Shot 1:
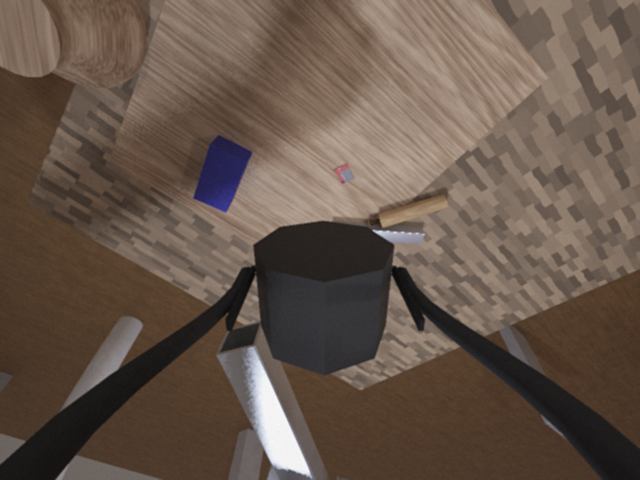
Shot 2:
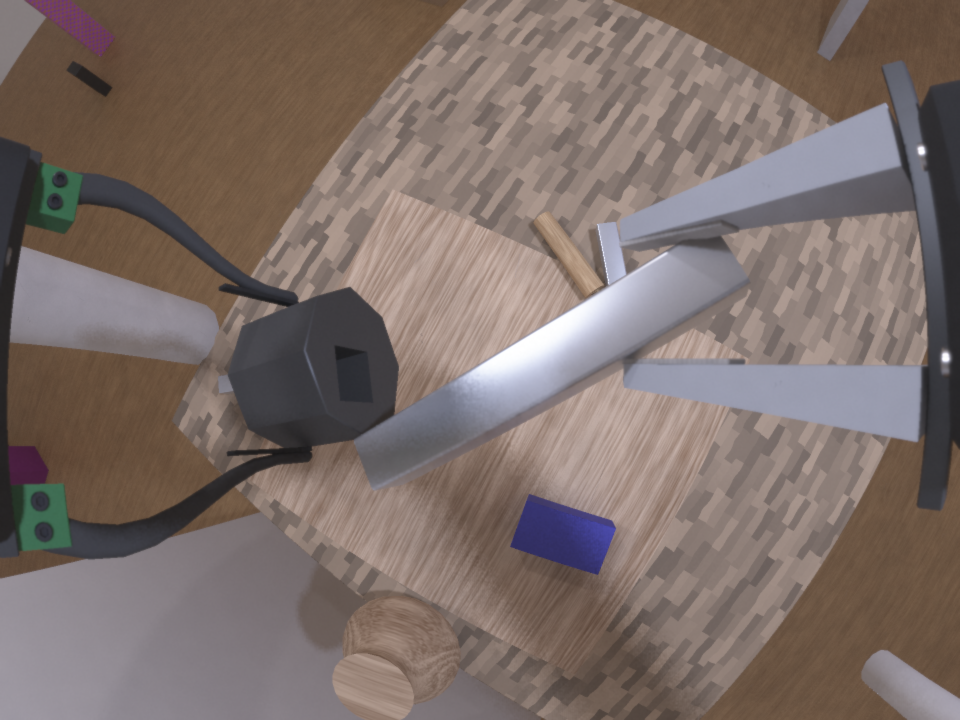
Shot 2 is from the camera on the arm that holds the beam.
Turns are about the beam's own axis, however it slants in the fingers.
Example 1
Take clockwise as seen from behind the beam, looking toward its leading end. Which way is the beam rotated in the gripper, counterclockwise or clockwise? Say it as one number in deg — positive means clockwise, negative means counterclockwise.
5
